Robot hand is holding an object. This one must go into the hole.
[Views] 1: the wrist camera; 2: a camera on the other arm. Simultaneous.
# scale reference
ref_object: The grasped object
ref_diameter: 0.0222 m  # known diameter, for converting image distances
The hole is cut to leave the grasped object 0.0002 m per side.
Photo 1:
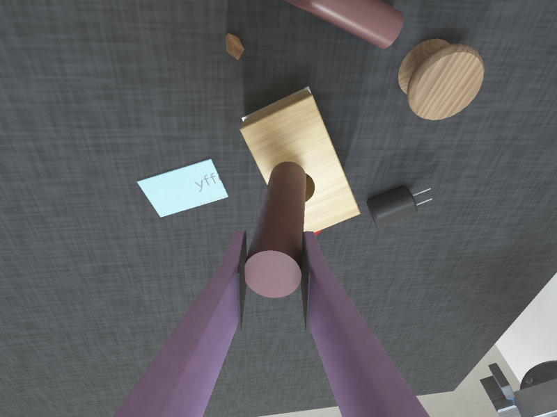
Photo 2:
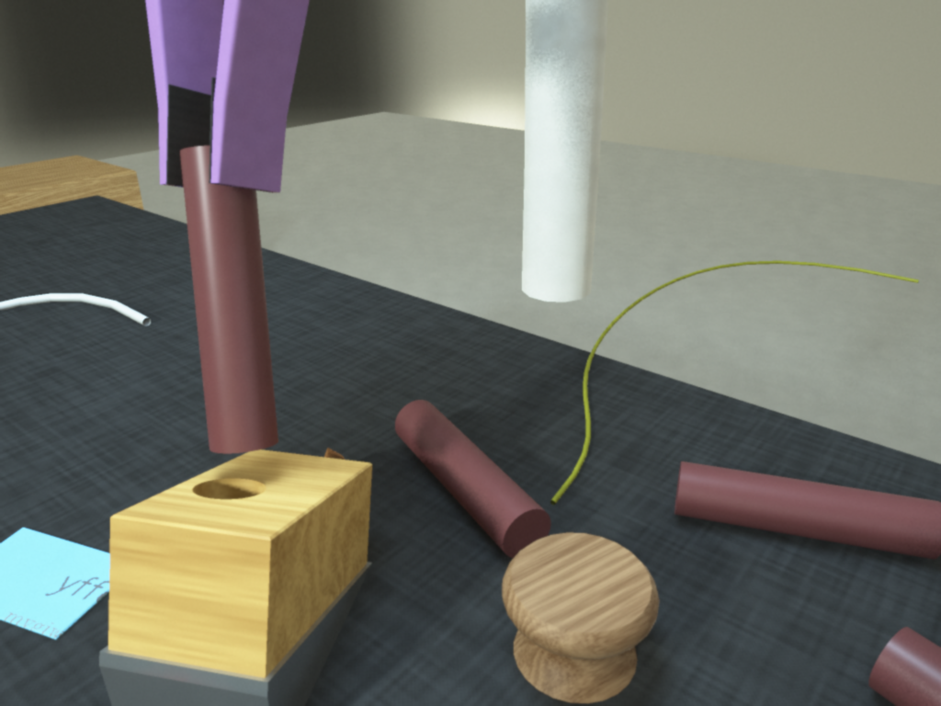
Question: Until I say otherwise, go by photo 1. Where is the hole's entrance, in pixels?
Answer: (297, 188)
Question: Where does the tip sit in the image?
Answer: (288, 178)
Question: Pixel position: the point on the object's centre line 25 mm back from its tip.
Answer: (285, 195)
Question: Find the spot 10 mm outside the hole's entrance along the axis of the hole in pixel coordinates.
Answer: (298, 193)
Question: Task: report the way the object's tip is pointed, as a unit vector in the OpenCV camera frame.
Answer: [0.09, -0.45, 0.89]
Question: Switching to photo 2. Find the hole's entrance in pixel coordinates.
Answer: (229, 488)
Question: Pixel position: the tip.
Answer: (244, 444)
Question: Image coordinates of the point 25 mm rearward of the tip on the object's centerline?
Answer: (237, 371)
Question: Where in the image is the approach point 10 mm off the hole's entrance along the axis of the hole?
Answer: (230, 458)
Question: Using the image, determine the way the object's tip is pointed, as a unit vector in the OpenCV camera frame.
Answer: [0.05, 0.99, 0.12]
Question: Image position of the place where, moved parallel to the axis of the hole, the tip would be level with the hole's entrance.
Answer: (243, 478)
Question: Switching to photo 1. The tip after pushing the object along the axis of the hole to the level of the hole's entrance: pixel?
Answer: (287, 173)
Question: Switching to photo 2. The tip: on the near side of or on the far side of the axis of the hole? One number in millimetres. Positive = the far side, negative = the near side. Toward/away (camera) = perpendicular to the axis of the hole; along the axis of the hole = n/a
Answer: 11.3
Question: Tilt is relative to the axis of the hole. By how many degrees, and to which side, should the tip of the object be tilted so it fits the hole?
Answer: 7° to the left
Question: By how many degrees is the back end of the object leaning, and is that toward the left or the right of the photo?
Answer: 7°, toward the left.
